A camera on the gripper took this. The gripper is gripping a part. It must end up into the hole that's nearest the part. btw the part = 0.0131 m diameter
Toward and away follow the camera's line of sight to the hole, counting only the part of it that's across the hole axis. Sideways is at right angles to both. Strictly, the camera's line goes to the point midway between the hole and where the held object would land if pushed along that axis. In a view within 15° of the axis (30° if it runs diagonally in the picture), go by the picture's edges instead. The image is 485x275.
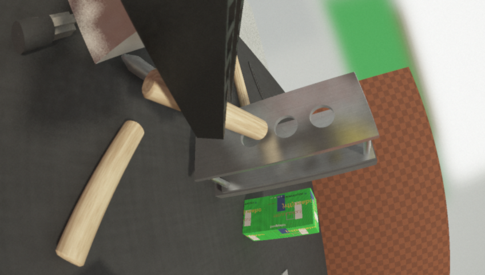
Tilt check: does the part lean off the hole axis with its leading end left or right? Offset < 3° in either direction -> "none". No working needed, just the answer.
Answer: right
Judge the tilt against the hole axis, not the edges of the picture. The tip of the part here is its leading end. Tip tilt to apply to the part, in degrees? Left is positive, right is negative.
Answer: +14.4°
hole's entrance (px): [251, 136]
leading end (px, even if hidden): [259, 130]
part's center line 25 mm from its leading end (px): [234, 118]
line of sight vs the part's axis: 37.7°
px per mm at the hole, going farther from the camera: 1.3
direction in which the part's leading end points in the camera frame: [0.62, 0.22, 0.75]
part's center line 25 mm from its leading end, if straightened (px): [242, 110]
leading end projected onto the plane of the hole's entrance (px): [261, 132]
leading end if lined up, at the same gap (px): [249, 133]
